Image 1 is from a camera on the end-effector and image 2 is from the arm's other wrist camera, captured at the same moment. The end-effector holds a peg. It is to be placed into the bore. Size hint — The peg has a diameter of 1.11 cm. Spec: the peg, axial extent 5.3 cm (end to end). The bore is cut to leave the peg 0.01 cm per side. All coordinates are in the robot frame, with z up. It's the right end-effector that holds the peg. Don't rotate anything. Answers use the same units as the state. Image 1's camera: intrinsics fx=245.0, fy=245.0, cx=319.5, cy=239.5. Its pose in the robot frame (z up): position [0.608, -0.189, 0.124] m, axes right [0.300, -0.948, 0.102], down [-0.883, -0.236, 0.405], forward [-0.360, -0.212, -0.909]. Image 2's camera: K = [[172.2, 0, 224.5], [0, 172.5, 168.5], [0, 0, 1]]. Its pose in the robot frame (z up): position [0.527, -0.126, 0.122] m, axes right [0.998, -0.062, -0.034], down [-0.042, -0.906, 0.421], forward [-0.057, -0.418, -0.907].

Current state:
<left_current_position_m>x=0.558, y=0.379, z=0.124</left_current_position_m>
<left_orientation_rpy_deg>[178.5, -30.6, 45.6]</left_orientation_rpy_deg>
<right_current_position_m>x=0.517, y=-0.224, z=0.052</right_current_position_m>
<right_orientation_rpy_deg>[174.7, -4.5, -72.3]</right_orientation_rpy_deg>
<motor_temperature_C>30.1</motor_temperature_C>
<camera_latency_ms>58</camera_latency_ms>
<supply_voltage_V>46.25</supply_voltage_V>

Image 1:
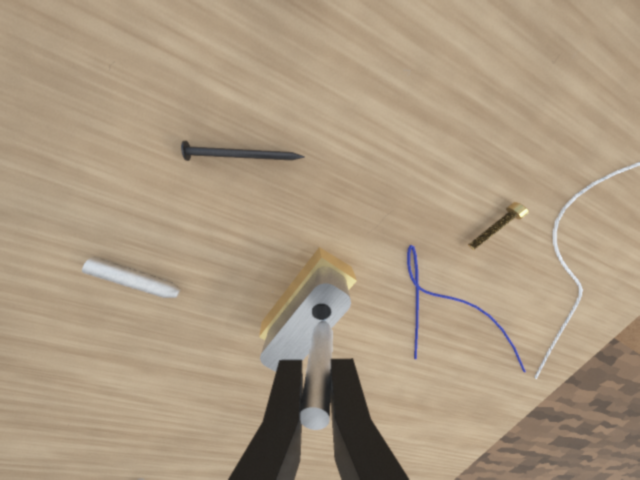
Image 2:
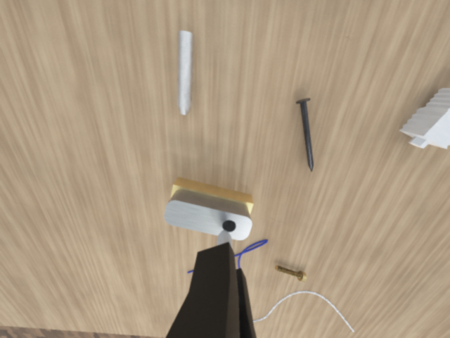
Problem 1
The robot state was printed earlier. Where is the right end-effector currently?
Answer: x=0.517, y=-0.224, z=0.052

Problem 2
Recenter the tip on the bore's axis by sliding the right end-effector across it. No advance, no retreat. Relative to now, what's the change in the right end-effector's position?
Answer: x=0.004, y=0.002, z=0.000

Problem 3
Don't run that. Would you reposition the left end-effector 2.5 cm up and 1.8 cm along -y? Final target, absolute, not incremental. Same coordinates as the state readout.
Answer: x=0.558, y=0.361, z=0.149

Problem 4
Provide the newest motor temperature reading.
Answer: 30.1 C
